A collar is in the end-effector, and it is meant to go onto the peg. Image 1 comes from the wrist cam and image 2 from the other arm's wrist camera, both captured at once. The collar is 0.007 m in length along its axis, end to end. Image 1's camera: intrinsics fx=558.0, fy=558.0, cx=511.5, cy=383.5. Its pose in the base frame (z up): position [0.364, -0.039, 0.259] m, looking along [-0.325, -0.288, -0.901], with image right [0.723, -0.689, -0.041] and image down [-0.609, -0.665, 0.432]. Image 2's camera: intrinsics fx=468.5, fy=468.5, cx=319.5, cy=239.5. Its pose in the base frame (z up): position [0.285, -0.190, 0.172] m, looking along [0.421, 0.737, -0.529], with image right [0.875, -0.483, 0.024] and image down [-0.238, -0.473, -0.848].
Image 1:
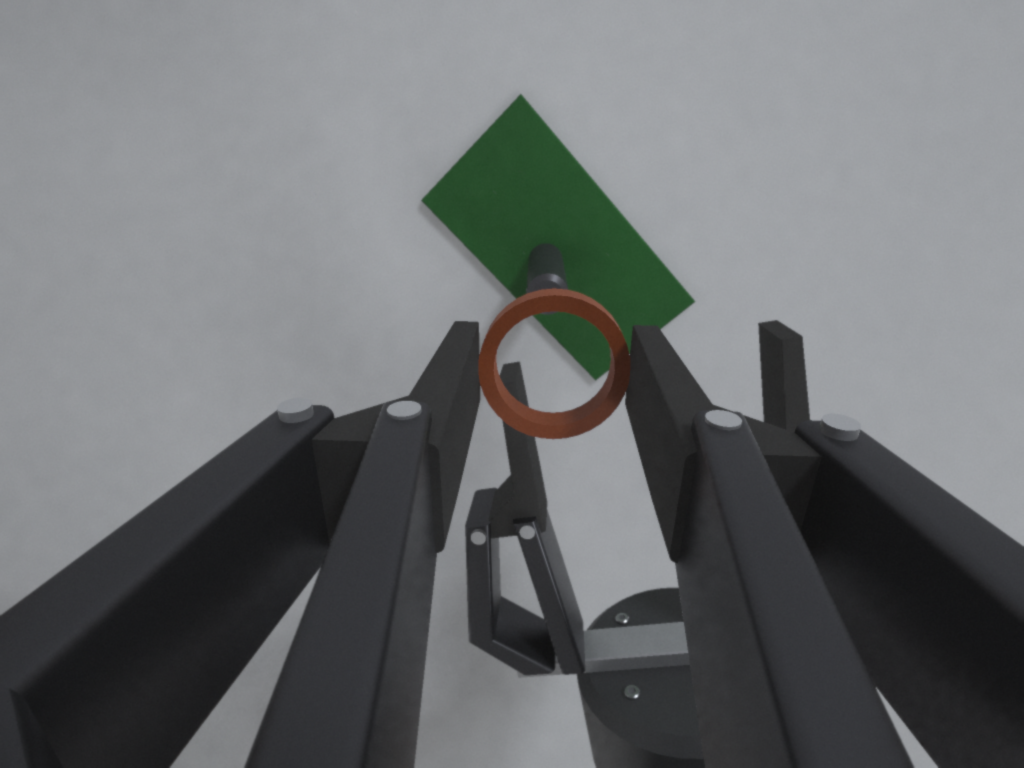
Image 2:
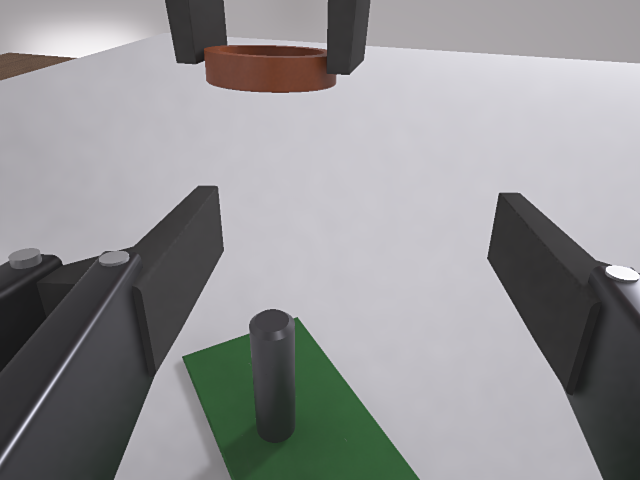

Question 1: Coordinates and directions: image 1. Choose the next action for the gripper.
Swing the collar's rear end 5° away from the camera, pivoting on its leading end. Shift the collar 7.0 mm away from the camera. Then slide it straight on.
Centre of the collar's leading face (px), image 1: (553, 359)
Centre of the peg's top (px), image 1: (547, 295)
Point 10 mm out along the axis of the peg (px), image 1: (548, 304)
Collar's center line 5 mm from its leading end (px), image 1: (553, 367)
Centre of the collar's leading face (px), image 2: (272, 81)
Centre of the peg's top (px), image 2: (271, 320)
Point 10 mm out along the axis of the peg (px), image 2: (270, 295)
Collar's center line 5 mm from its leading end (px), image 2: (271, 60)
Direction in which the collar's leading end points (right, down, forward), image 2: [-0.04, 0.89, 0.45]
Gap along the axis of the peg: 73.3 mm
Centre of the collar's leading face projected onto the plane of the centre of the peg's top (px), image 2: (278, 306)
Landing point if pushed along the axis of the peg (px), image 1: (547, 276)
